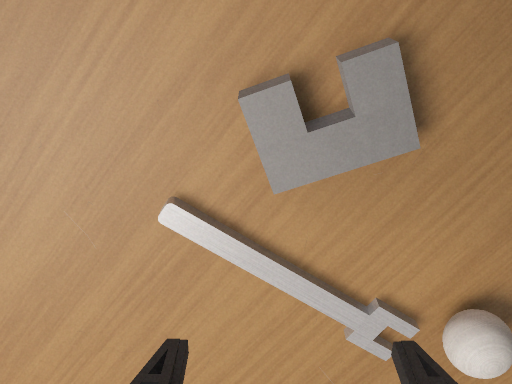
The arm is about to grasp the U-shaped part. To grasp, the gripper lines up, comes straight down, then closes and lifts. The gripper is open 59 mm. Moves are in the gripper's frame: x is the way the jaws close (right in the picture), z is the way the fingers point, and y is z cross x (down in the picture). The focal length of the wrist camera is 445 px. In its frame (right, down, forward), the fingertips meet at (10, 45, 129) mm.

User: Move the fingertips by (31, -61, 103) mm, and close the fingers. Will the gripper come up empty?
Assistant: No

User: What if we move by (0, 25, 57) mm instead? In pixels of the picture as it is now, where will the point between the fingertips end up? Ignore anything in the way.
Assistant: (279, 290)

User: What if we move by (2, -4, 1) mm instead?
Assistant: (295, 333)

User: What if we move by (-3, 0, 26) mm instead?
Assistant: (277, 289)
